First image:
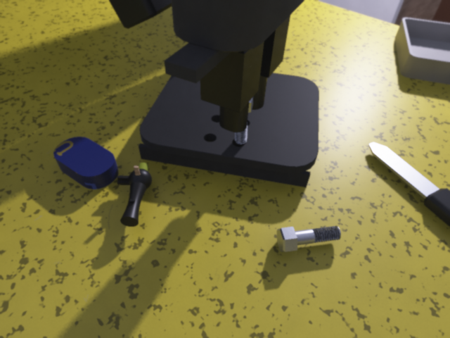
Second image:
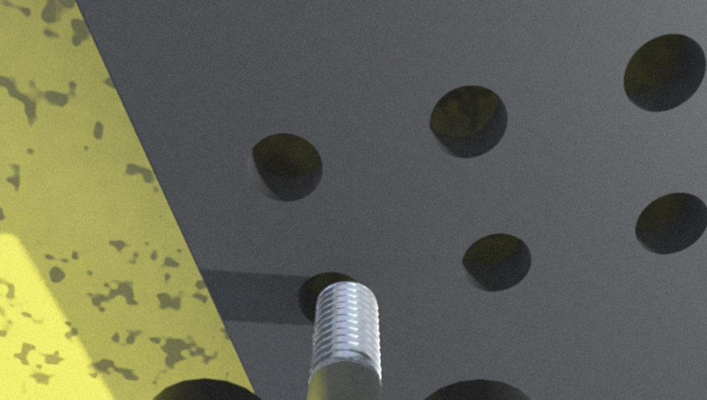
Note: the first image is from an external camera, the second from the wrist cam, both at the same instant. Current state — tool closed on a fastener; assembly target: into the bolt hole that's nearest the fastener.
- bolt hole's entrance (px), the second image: (331, 300)
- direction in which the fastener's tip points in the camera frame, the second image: [0.00, -0.44, 0.90]
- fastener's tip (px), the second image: (346, 305)
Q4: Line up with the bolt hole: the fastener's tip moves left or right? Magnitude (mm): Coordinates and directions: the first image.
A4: 1.3 mm left
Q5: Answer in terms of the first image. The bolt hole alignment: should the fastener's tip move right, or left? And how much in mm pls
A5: 1.3 mm left
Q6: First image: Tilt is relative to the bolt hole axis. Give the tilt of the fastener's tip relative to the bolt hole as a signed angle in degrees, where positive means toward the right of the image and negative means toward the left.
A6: +3°
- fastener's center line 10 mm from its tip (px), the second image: (345, 356)
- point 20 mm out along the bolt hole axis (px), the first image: (240, 117)
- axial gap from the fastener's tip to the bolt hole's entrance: 0.3 mm
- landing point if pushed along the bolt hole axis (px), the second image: (346, 303)
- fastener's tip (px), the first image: (240, 140)
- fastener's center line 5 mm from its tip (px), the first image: (241, 134)
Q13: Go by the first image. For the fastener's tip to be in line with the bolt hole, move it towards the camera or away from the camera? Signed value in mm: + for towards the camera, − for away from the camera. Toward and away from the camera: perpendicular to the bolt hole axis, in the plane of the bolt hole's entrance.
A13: 1.6
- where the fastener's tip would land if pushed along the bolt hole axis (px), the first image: (240, 140)
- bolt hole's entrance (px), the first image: (238, 142)
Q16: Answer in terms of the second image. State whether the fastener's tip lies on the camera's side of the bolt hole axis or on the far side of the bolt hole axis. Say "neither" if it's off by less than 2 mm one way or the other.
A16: neither
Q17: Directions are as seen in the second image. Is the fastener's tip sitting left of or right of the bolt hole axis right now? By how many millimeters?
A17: 1.9 mm right
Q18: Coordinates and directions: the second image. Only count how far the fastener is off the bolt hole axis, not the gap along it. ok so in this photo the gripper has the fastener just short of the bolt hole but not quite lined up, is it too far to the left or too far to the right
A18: too far to the right
